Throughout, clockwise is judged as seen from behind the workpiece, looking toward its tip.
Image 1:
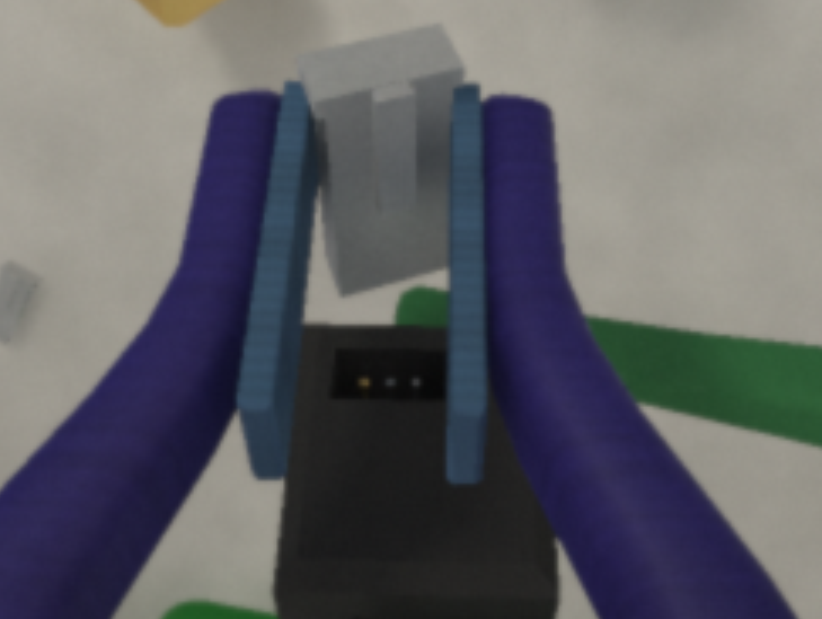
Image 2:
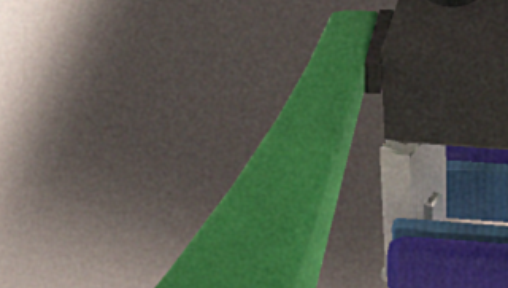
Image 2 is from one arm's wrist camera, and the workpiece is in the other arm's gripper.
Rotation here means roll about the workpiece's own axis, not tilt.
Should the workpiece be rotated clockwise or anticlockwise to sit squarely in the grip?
Clockwise
